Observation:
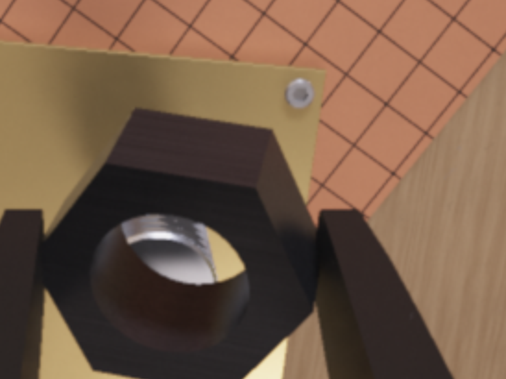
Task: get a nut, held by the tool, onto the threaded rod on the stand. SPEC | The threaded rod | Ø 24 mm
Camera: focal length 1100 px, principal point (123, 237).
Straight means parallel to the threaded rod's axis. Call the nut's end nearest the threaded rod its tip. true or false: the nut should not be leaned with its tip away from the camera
false

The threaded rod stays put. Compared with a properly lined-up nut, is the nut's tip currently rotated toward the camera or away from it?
The tip is rotated 11° toward the camera.

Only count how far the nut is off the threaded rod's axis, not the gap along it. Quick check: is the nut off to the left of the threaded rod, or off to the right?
It's off to the right.

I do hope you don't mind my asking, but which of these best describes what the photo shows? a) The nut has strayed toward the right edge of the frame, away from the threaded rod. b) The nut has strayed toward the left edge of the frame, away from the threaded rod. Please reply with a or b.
a

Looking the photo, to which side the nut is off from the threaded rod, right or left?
Right

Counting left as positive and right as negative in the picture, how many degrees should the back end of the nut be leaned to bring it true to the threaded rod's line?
-15°

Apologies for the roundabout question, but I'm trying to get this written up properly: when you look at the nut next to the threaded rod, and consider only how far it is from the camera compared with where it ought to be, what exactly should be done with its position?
Move it farther from the camera
